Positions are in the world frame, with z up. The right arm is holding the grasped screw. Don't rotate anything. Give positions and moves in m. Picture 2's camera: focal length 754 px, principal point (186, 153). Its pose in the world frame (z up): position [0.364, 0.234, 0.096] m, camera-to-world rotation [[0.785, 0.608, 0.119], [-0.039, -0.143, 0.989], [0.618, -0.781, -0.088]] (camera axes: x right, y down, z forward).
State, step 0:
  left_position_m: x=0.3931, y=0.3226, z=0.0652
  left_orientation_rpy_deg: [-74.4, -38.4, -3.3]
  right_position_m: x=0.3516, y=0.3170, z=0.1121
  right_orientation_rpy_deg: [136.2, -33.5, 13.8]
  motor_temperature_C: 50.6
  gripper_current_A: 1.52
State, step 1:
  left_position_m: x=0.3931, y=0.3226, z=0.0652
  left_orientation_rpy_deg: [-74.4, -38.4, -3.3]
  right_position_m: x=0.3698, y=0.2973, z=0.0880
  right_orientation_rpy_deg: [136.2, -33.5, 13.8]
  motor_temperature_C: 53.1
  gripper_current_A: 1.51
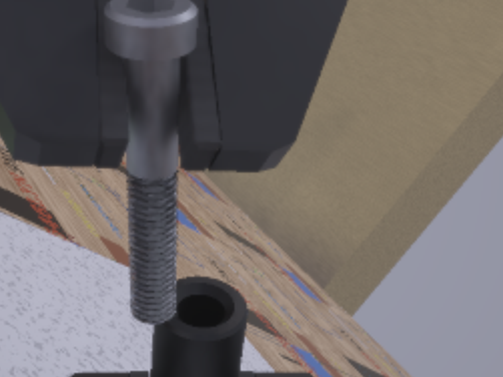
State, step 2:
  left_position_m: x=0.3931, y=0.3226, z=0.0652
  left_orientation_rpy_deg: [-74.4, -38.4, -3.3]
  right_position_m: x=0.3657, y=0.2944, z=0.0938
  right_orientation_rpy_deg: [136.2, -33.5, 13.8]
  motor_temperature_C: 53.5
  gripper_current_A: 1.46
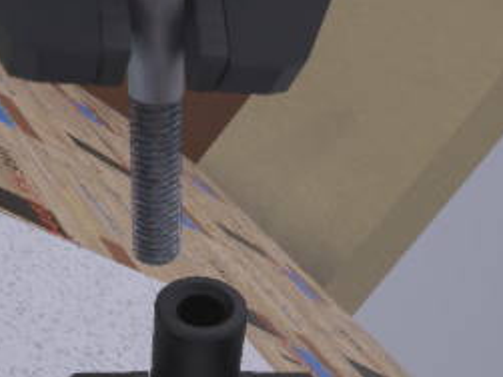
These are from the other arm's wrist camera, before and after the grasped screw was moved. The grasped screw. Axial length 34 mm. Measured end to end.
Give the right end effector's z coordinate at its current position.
0.0938 m
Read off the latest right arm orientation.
[136.2, -33.5, 13.8]
